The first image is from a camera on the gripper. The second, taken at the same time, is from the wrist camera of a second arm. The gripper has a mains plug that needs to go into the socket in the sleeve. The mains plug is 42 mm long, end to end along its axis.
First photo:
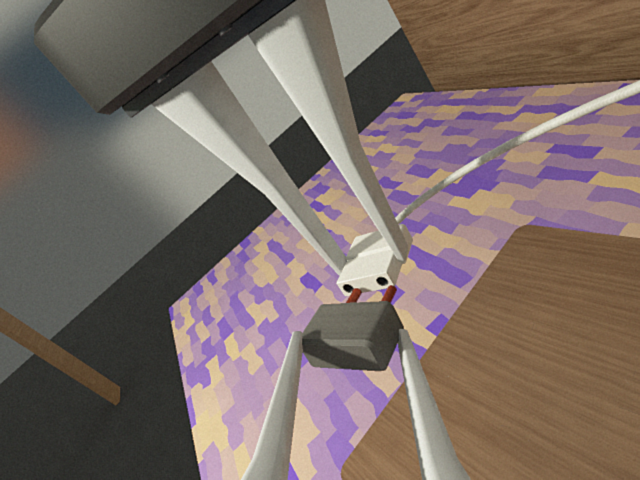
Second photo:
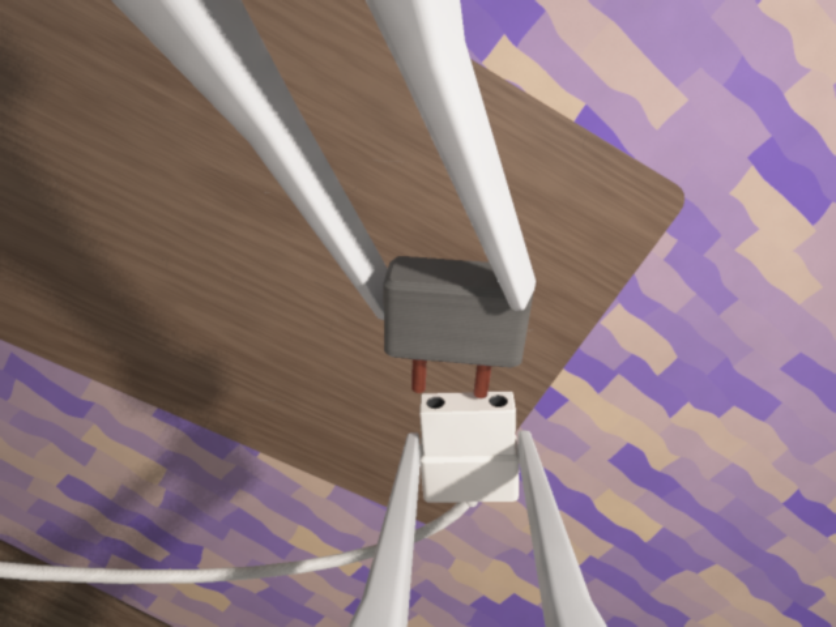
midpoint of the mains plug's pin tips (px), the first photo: (374, 289)
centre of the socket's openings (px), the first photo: (364, 285)
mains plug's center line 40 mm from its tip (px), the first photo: (340, 353)
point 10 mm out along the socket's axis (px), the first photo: (359, 299)
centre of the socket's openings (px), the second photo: (466, 401)
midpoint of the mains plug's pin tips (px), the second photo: (449, 392)
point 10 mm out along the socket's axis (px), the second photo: (465, 375)
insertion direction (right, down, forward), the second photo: [0.08, 0.85, 0.52]
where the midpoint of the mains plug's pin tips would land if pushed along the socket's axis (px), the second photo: (449, 398)
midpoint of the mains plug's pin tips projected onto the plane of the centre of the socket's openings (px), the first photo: (376, 286)
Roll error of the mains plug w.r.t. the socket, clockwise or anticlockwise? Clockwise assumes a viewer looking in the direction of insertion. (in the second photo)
clockwise
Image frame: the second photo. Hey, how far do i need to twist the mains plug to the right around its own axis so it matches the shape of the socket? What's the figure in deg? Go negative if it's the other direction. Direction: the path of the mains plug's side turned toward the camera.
+3
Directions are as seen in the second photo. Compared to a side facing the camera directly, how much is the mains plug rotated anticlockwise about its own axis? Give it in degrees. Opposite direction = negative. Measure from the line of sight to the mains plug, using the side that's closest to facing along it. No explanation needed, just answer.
0
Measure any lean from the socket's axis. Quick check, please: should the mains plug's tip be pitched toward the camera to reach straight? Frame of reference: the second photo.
Yes
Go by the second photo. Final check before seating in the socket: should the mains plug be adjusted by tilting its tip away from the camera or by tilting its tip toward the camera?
It should be adjusted by tilting its tip 2° toward the camera.
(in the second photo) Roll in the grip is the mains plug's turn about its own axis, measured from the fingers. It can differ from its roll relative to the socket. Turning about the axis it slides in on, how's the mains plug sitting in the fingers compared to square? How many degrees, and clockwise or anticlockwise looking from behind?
26 degrees anticlockwise
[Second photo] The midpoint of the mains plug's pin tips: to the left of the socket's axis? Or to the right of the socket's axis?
left
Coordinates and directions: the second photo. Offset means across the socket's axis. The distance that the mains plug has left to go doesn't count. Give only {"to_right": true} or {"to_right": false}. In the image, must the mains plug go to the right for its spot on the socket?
{"to_right": true}
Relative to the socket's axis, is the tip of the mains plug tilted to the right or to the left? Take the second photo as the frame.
left
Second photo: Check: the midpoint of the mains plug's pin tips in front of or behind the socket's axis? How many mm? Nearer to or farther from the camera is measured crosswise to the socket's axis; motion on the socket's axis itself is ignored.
behind, 2.0 mm
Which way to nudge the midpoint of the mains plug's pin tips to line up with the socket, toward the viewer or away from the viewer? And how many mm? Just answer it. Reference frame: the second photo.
toward, 2.0 mm
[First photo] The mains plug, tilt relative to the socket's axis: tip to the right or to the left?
right
